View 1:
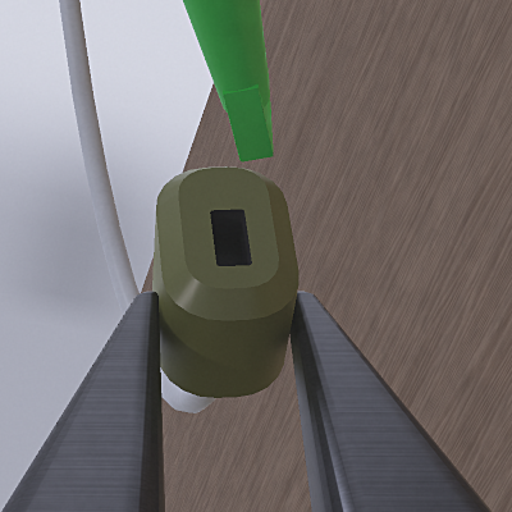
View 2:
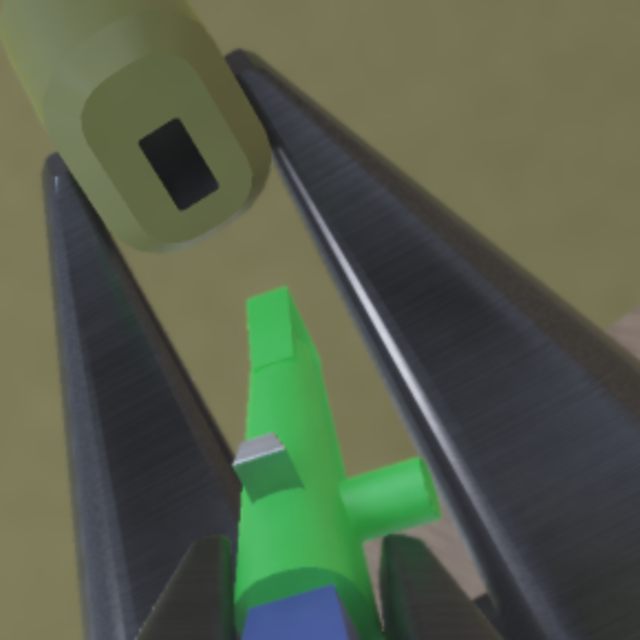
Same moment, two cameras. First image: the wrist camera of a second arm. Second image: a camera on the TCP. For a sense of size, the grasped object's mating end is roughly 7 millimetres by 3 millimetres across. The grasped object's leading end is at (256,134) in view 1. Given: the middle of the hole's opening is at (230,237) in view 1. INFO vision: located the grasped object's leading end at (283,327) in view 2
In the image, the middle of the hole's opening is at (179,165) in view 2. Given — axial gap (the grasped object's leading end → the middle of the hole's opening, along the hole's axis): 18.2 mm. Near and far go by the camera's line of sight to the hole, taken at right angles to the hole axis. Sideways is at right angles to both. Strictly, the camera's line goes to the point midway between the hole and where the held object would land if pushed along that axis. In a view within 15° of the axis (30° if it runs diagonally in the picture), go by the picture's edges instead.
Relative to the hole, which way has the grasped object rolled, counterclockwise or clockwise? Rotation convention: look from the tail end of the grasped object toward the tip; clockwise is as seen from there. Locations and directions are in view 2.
clockwise
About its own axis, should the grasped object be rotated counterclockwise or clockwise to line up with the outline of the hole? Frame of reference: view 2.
counterclockwise
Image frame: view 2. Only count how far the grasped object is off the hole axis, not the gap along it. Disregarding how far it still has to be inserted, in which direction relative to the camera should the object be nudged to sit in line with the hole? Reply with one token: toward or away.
toward
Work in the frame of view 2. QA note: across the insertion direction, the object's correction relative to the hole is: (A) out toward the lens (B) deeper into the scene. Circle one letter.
A
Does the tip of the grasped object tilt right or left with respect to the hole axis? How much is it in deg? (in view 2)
right, 15°
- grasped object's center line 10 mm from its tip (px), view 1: (234,45)
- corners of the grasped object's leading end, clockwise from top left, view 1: (238,111), (271,105), (274,157), (240,163)
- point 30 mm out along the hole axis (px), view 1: (258,2)
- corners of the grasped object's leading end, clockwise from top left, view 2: (246,297), (286,283), (320,357), (280,370)
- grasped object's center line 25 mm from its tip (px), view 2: (305,573)
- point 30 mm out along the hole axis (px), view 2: (313,394)
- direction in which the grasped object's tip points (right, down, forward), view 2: [0.04, -0.69, 0.72]
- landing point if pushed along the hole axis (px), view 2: (205,195)
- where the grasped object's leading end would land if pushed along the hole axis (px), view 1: (239,264)
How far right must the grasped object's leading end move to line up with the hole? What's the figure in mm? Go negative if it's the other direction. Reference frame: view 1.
-1.2
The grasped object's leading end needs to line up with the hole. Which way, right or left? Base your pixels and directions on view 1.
left
